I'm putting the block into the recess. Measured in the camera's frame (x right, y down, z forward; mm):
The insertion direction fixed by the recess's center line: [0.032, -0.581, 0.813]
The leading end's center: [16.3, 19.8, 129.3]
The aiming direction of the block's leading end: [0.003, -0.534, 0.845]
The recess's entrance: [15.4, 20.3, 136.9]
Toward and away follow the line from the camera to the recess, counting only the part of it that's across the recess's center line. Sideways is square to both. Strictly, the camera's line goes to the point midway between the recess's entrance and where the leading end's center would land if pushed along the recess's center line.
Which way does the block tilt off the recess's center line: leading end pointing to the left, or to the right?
left

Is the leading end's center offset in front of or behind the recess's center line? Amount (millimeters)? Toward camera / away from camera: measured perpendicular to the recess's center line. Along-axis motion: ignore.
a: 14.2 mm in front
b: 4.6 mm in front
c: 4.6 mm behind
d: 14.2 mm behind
b

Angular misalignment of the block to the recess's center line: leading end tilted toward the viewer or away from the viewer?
away

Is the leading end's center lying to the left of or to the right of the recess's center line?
right
